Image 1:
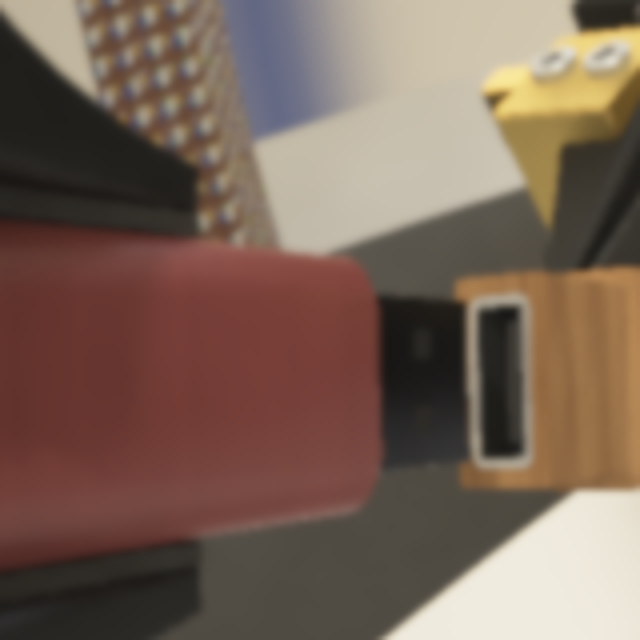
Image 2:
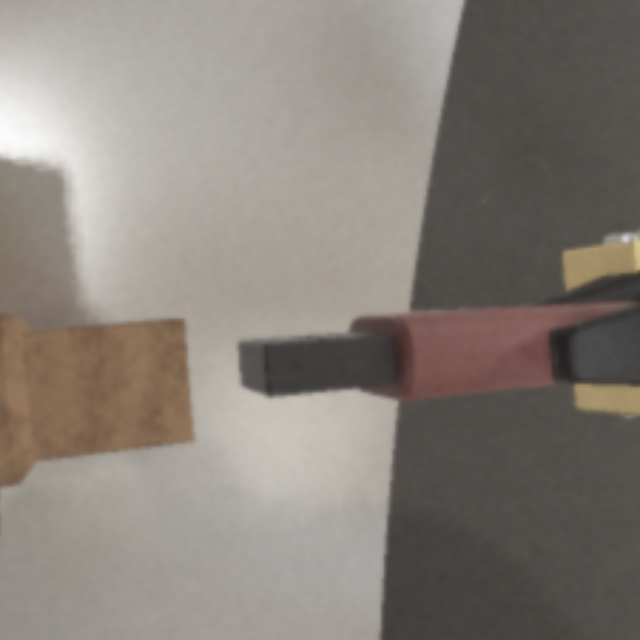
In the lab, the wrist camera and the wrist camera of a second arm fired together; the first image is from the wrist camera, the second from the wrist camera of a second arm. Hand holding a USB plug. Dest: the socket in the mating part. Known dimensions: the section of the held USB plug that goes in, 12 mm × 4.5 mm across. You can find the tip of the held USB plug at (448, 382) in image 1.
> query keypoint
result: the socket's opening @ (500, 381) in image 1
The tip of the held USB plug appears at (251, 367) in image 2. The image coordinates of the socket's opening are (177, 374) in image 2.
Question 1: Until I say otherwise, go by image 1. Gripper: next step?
It's lined up and straight, so guide it straight in.

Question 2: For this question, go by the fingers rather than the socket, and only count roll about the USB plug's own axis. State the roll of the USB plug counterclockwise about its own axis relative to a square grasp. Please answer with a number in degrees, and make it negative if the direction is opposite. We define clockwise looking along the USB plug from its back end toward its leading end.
+2

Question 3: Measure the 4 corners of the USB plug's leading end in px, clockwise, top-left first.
(425, 304), (469, 300), (473, 462), (430, 463)

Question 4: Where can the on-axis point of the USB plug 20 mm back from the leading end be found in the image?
(257, 386)

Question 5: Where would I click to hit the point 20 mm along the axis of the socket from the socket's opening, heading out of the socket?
(330, 384)

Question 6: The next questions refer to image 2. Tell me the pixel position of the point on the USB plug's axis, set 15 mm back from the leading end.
(402, 354)

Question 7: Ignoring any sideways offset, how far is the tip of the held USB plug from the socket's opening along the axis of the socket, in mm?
6.9 mm

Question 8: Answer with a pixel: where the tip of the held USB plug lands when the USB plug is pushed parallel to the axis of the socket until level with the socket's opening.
(177, 374)

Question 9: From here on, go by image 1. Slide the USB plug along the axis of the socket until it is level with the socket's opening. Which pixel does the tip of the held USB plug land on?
(500, 381)

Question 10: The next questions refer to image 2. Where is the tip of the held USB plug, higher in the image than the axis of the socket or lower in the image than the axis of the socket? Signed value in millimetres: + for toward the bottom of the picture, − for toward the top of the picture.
0.0
